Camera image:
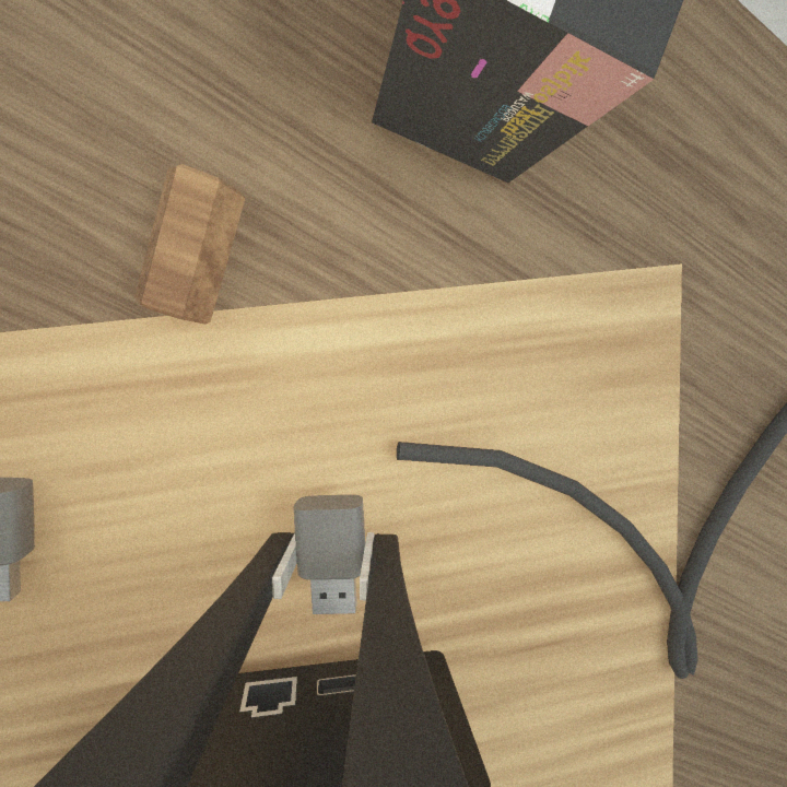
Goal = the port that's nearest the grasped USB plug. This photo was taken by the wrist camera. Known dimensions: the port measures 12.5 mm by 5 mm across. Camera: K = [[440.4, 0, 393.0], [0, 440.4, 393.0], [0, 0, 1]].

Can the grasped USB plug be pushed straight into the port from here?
No. Tilt the grasped USB plug's rear end 2° to the right, pivoting on its tip. Roll it 10° anticlockwise, as seen from its rear end. Shift the grasped USB plug 1.0 mm to the right. Then slide it straight in.
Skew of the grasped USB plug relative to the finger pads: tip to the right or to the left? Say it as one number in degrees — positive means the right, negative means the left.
2
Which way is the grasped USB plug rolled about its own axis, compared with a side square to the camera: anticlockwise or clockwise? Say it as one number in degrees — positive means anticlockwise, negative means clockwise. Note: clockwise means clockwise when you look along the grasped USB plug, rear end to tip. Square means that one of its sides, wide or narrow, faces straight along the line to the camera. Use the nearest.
-11
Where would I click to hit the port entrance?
(340, 684)
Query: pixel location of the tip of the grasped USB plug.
(335, 609)
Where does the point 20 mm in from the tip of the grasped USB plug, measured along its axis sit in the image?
(331, 542)
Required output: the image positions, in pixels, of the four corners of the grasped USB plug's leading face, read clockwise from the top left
(315, 605), (357, 604), (355, 614), (312, 615)
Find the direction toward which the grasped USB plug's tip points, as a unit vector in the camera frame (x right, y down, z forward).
[0.04, 0.99, 0.14]
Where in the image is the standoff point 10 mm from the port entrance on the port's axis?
(339, 654)
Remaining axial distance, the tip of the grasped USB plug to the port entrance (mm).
24.4 mm
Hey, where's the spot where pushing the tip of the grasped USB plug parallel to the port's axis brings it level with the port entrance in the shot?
(336, 685)
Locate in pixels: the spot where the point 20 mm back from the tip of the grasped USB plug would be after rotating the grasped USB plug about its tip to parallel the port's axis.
(333, 543)
